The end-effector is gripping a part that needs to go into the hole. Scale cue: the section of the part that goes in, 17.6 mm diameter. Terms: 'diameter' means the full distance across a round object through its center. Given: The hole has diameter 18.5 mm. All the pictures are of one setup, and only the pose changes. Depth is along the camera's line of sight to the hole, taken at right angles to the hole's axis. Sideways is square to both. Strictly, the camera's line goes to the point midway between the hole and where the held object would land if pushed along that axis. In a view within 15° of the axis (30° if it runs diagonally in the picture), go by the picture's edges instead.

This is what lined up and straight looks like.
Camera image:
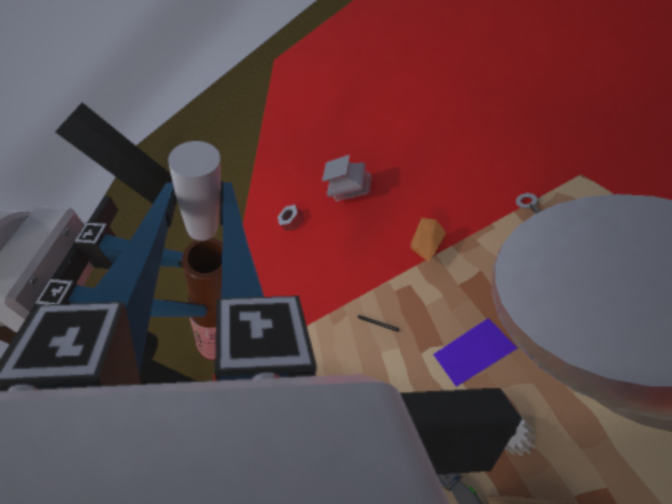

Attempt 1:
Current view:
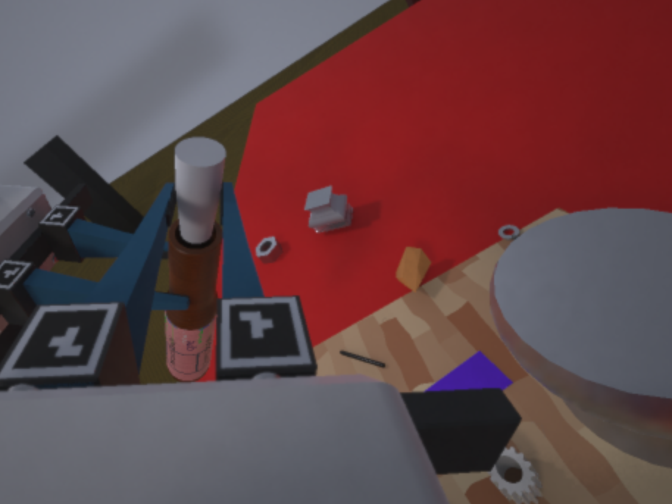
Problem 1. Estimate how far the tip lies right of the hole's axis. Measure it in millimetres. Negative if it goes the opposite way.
0.2
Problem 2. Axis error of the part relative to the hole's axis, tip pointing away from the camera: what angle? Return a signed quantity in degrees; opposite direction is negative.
0.0

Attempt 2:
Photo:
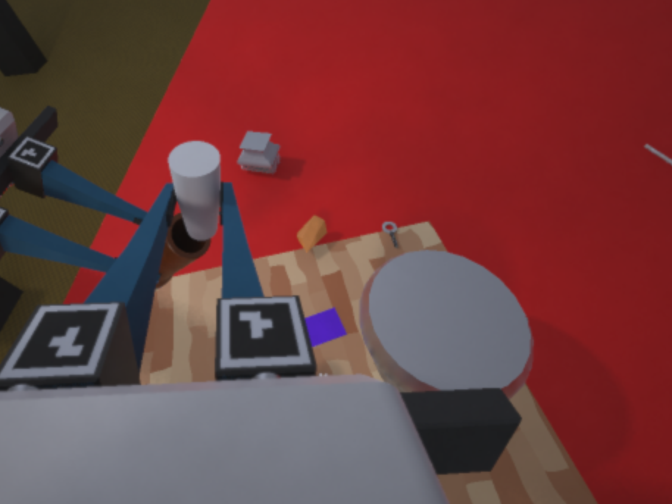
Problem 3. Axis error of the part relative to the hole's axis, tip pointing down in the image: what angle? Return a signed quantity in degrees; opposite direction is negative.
11.7

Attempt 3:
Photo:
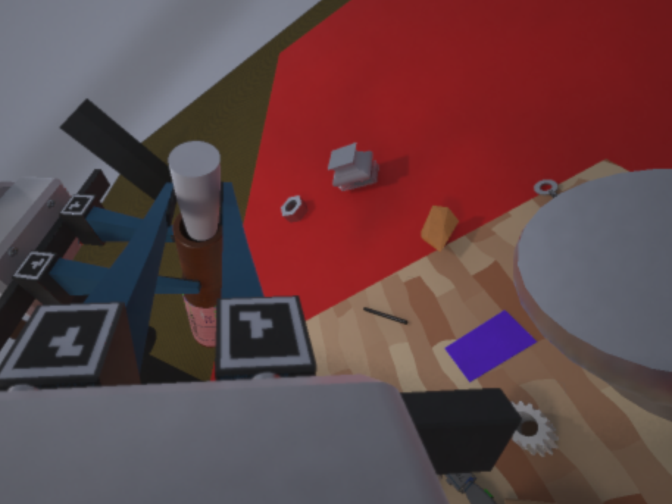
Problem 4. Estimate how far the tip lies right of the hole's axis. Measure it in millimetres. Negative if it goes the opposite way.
1.2
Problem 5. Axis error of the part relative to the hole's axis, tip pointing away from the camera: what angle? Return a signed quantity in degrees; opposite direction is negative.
0.0

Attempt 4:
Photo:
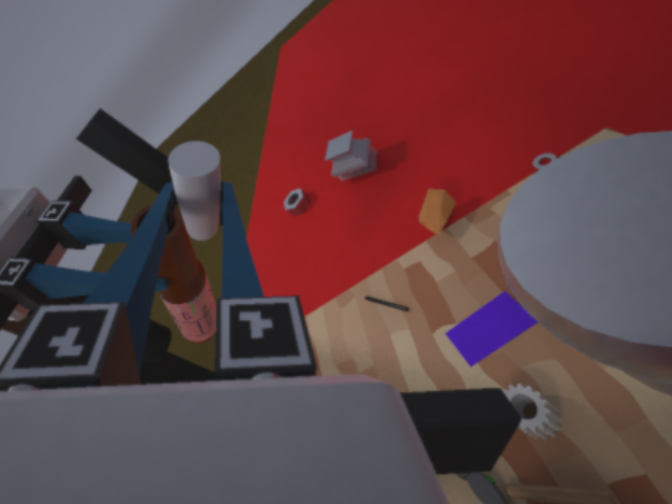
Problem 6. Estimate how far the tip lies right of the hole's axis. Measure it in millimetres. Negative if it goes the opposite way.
18.8

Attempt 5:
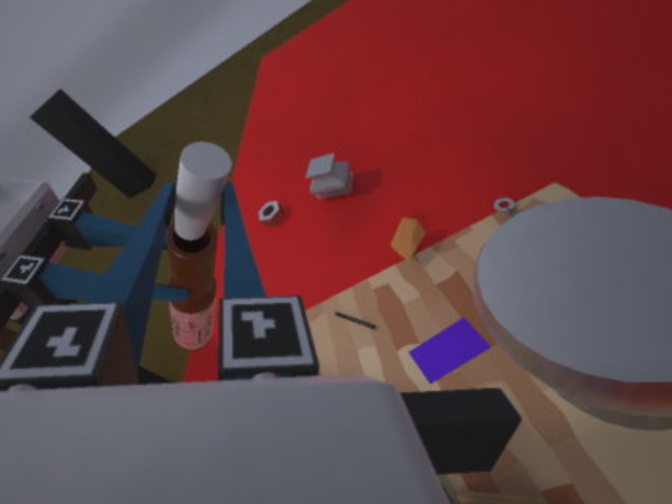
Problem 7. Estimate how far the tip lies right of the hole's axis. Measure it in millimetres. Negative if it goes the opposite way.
-0.9

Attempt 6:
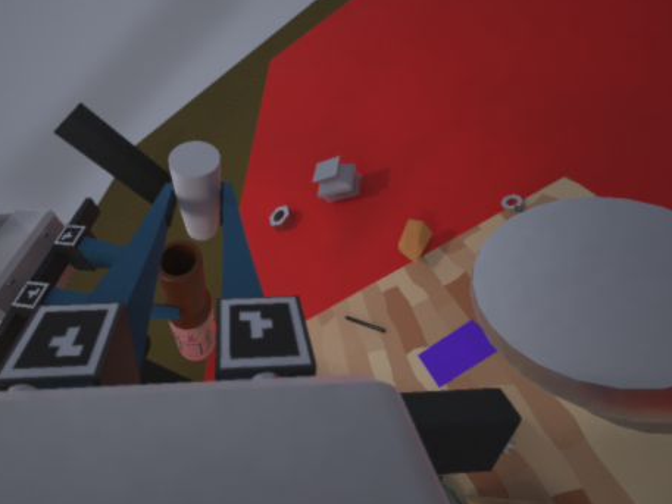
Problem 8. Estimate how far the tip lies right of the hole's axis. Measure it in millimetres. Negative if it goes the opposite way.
13.8
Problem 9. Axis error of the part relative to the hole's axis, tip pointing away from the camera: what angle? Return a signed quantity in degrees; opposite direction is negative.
0.0

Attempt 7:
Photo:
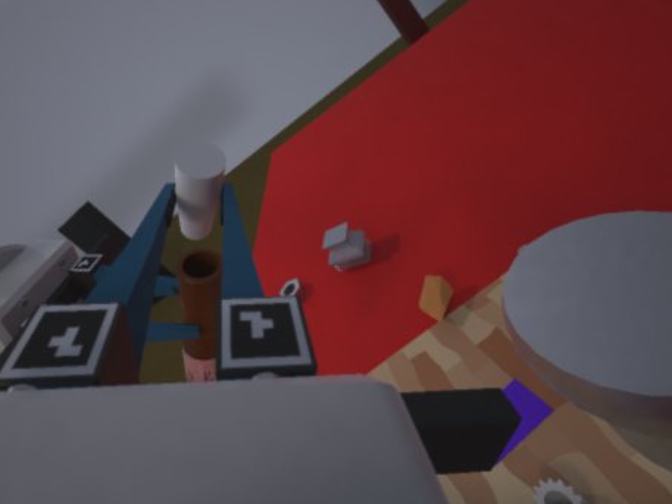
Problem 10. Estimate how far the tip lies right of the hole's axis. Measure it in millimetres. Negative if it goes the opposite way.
-0.7
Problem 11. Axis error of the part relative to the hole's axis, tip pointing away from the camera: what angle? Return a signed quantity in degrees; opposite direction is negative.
18.2
